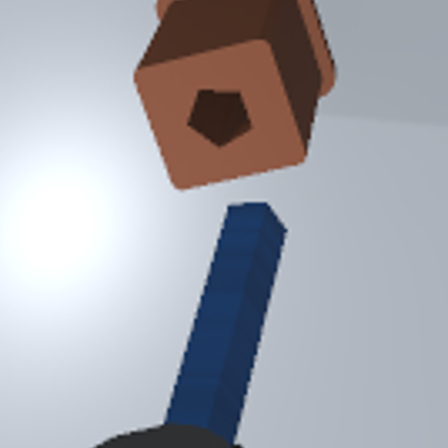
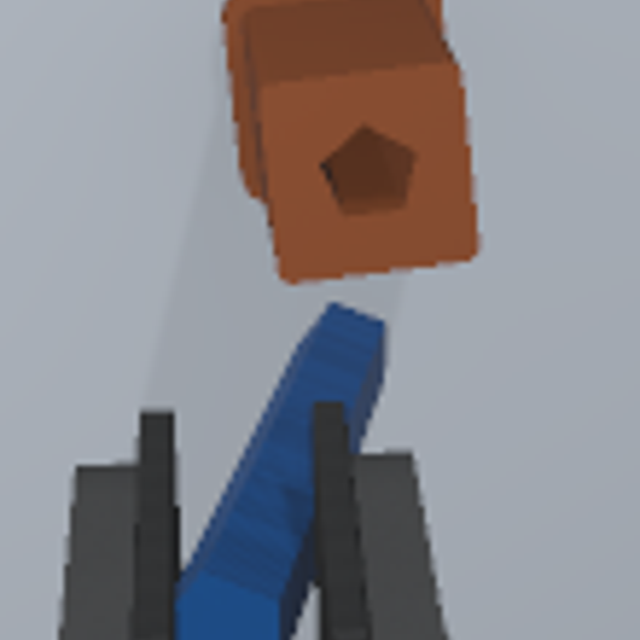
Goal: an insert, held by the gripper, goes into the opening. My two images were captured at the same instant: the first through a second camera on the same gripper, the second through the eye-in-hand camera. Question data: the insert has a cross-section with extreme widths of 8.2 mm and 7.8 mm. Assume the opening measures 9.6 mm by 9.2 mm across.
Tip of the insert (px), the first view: (254, 223)
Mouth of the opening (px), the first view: (219, 116)
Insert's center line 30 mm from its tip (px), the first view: (204, 403)
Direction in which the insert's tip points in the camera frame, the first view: [0.24, -0.57, 0.79]
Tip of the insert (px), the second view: (346, 347)
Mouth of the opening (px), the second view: (369, 173)
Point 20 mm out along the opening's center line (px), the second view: (394, 248)
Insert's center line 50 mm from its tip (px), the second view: (250, 571)
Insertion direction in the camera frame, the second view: [-0.05, -0.16, 0.99]
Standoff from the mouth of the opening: 24.7 mm
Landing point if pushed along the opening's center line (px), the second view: (320, 245)
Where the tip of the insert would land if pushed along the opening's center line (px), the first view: (275, 140)
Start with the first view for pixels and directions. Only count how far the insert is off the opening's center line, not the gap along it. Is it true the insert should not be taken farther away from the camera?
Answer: Yes
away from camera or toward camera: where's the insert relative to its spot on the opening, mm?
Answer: away from camera, 1.1 mm
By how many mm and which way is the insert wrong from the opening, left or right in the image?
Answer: 8.6 mm right
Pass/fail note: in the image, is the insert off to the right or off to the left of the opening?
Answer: Off to the right
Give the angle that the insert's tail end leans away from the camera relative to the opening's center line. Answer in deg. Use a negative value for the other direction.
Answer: 15
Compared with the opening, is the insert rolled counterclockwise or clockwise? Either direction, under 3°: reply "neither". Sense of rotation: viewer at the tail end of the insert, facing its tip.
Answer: Counterclockwise
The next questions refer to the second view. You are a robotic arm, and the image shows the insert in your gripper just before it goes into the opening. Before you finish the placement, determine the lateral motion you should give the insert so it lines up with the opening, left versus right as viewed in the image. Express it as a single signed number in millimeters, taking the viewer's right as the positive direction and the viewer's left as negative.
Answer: +6.6 mm
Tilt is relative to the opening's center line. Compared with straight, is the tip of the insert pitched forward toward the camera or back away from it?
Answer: The tip is pitched back away from the camera.
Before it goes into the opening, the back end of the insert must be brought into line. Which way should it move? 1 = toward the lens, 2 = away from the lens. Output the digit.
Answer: 2
